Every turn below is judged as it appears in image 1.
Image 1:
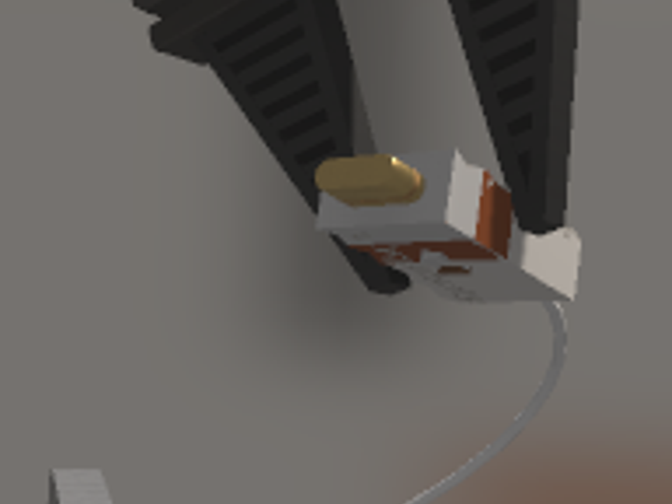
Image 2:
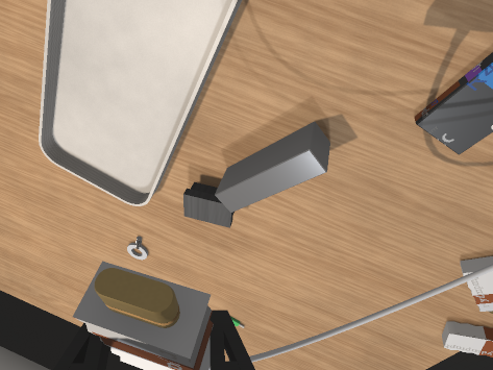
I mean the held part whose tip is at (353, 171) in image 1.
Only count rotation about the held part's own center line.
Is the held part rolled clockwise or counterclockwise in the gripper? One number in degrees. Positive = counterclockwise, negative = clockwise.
-19
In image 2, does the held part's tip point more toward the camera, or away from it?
Toward
